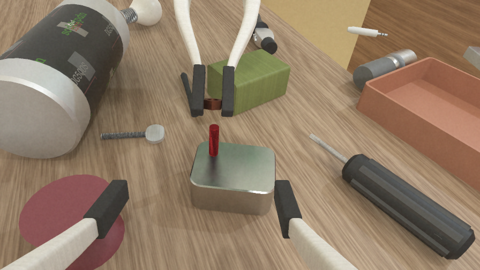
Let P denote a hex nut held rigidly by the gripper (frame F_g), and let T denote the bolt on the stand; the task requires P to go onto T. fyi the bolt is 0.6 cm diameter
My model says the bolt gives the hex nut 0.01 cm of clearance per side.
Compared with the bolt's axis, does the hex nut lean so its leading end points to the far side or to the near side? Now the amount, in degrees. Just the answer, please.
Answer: 27 degrees to the near side
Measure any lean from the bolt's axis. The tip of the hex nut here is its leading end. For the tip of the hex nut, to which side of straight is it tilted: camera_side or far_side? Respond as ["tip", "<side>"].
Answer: ["tip", "camera_side"]
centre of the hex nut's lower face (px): (212, 108)
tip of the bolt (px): (214, 126)
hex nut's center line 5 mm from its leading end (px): (213, 99)
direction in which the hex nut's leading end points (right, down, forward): [-0.06, 0.97, 0.25]
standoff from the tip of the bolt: 1.32 cm
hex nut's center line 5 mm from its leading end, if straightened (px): (212, 101)
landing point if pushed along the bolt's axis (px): (212, 126)
